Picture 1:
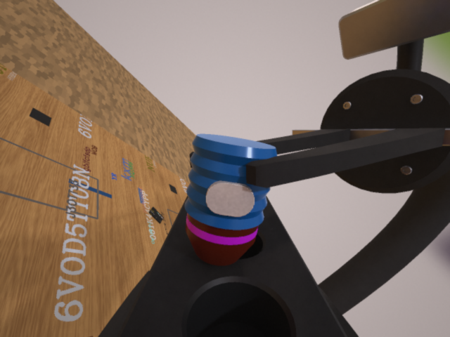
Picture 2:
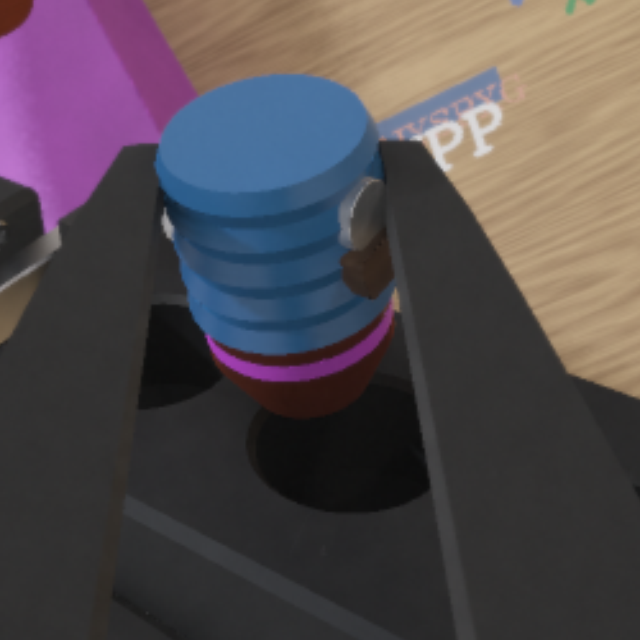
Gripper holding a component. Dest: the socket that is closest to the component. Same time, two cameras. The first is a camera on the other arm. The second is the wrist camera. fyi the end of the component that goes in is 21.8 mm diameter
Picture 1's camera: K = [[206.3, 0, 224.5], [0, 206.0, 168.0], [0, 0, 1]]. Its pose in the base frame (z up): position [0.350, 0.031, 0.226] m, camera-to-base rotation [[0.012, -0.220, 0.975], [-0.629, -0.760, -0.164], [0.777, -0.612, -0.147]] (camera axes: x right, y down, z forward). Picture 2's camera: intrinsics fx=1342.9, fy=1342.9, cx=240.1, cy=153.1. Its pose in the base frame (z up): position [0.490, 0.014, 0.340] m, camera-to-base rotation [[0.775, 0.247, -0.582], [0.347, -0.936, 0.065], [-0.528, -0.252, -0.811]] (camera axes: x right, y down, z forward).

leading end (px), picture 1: [217, 249]
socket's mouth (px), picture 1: [232, 238]
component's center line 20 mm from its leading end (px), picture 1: [227, 191]
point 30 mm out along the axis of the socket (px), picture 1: [235, 157]
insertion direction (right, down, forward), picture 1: [-0.02, 0.98, 0.22]
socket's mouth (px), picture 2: [352, 437]
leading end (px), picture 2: [310, 373]
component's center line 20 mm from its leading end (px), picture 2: [284, 242]
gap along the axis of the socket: 2 mm
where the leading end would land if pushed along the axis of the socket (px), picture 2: [310, 384]
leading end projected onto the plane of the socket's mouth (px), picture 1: [217, 254]
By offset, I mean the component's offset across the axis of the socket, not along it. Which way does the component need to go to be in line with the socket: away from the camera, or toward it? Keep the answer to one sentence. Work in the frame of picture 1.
It needs to go away from the camera.
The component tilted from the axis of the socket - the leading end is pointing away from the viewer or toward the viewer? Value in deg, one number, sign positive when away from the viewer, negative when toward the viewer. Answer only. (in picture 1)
1
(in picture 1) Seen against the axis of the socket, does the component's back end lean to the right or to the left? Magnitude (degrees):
right, 8 deg
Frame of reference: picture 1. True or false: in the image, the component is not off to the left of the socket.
False
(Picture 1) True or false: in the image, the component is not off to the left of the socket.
False
